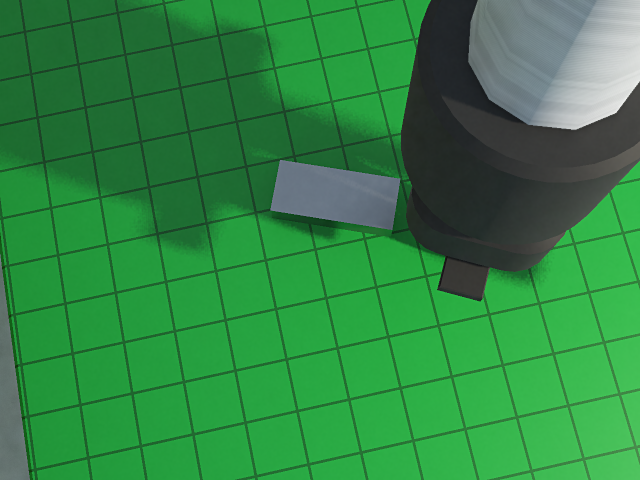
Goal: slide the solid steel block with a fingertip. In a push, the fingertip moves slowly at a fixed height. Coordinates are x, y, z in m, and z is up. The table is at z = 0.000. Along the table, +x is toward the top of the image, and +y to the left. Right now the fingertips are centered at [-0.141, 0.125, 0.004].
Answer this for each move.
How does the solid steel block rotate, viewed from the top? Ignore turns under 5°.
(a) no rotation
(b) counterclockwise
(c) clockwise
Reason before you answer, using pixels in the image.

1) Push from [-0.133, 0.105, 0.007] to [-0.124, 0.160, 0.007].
Center of mass: [335, 198]
Path: [504, 216] to [382, 197]
Looking along the push, its line passes 0.004 m right of the center of mass.
That leaves almost no lever to turn it.
Answer: a
